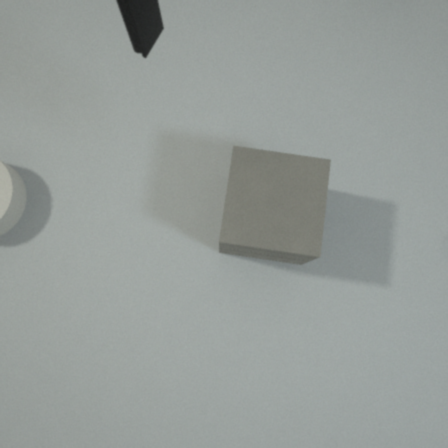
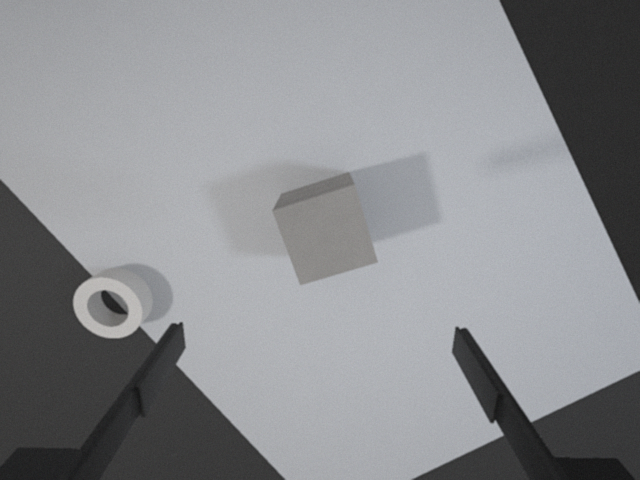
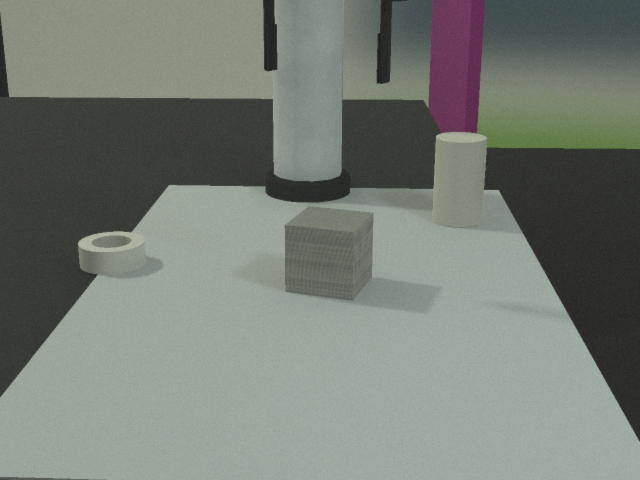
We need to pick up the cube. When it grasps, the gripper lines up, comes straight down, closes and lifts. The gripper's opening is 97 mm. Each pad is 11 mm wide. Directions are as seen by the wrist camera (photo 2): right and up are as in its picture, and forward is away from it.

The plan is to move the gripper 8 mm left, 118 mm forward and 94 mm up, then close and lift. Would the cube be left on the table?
Yes.

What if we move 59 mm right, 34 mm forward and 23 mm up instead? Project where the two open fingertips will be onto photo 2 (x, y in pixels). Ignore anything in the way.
(342, 264) and (556, 268)

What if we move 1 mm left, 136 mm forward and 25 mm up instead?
(250, 253) and (384, 255)
